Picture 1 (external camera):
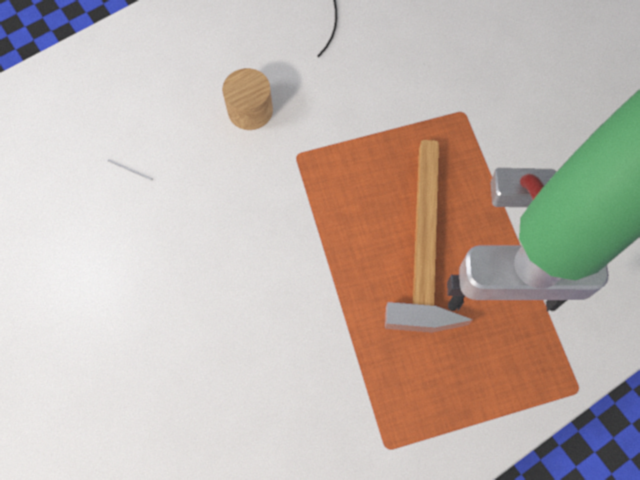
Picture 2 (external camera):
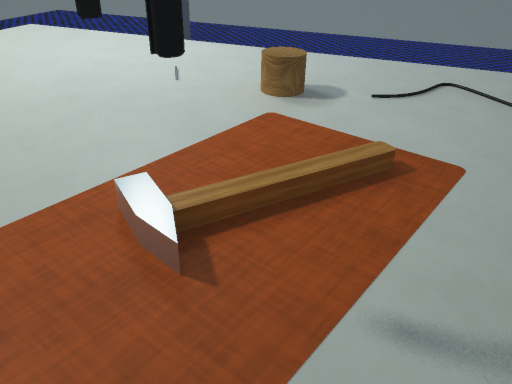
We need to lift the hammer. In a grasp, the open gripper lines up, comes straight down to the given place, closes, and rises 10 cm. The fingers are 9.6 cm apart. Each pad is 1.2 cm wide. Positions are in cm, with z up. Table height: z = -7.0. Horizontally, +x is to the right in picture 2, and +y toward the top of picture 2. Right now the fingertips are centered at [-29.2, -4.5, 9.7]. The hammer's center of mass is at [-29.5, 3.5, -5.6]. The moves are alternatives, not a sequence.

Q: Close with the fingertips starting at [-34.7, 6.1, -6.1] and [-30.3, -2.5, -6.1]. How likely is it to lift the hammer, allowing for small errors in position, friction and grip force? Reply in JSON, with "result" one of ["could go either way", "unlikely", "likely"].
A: {"result": "unlikely"}

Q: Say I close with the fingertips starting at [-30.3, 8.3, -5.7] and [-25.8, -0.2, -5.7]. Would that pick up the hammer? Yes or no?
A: Yes

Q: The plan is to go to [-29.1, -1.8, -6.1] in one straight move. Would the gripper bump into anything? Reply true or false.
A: true

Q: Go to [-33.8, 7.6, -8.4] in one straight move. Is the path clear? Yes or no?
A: No
